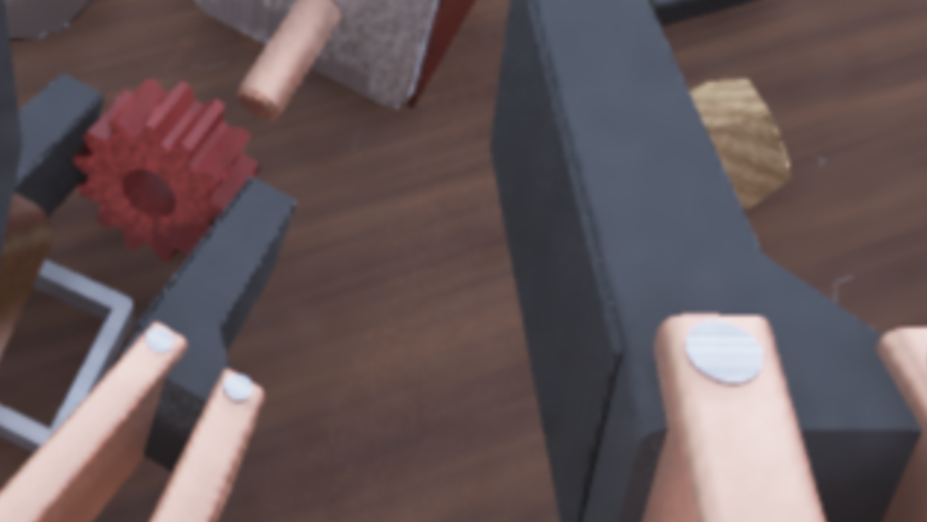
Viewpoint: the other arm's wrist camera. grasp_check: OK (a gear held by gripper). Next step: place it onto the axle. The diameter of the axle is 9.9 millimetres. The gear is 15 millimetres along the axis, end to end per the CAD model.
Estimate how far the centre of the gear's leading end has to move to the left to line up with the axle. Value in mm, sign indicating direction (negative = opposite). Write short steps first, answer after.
Leading end at [183, 149], axle at [255, 106]
Gap along the axis ≈ 14.7 mm
Pushed straight on, it lands at [220, 93]
Its miss has a component of 36.8 px to the left
Scale that way ≈ 4.87 px/mm
Offset = 36.8 / 4.87 = 7.6 mm
Answer: -7.6
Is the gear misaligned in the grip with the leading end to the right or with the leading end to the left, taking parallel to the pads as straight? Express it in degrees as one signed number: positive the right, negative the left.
-2
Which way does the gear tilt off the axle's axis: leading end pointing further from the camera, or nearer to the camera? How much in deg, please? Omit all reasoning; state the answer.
22° further
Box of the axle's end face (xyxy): [239, 94, 272, 119]
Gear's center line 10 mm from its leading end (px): [160, 178]
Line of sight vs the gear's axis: 47°
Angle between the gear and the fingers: 3°
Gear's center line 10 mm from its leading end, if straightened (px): [157, 188]
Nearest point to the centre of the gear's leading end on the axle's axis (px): [219, 163]
